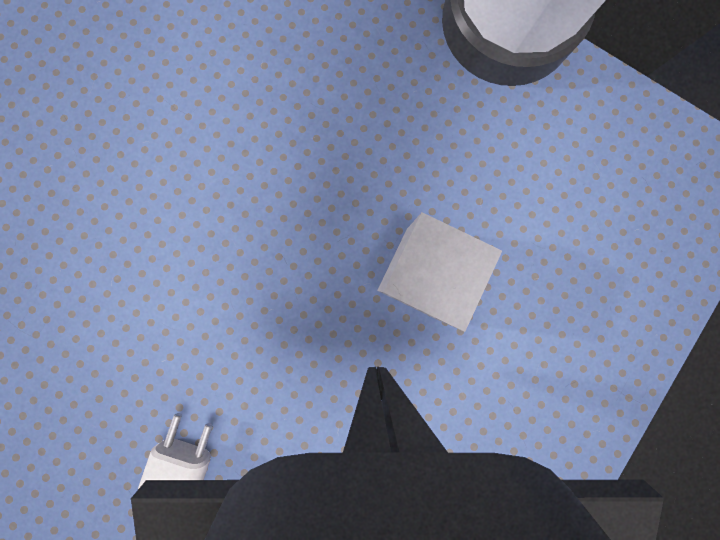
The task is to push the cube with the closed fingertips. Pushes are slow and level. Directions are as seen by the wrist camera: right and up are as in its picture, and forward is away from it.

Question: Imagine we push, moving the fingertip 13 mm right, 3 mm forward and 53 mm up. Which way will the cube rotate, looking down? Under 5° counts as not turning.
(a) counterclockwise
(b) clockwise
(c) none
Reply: b
